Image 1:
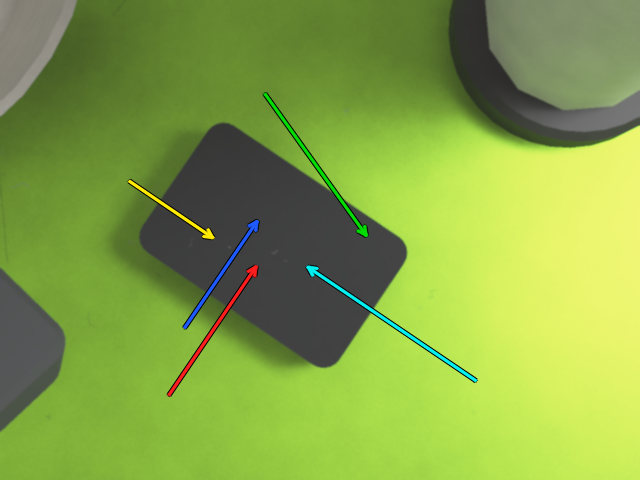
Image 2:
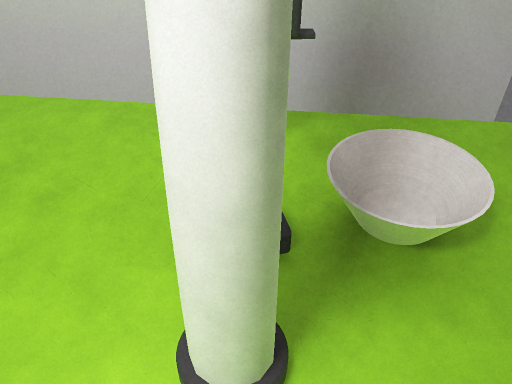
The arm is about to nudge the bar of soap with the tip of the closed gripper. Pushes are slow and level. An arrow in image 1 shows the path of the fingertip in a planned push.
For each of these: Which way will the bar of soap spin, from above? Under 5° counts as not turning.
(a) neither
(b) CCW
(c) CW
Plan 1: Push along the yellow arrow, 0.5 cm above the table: b
